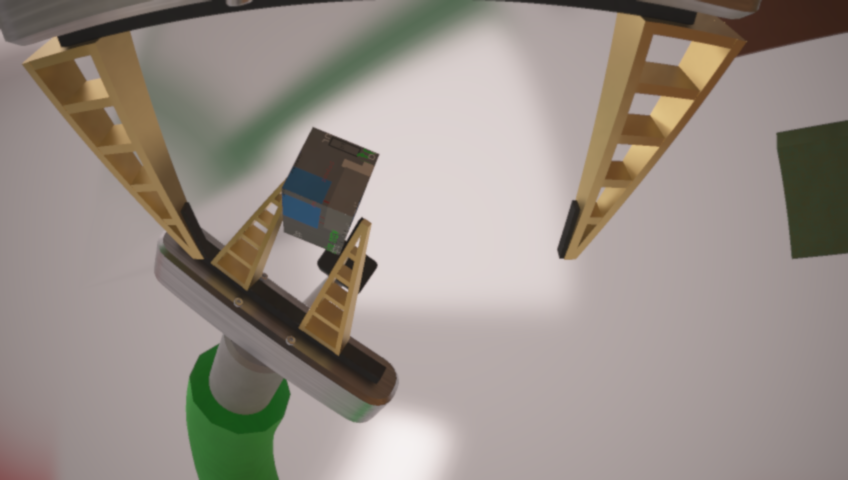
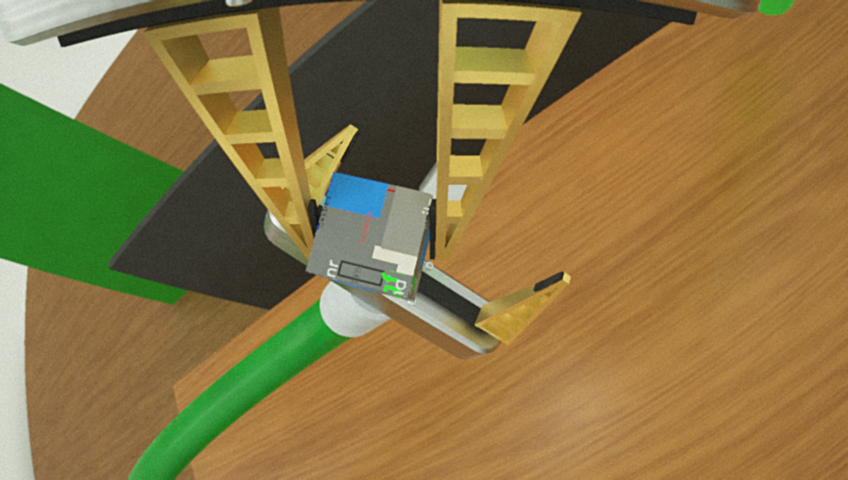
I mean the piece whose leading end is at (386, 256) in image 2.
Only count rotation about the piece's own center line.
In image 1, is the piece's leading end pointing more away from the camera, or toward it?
toward
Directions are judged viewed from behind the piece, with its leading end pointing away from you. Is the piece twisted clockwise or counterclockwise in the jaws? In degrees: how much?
clockwise, 14°
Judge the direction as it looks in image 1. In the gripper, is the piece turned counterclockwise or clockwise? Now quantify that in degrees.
counterclockwise, 14°
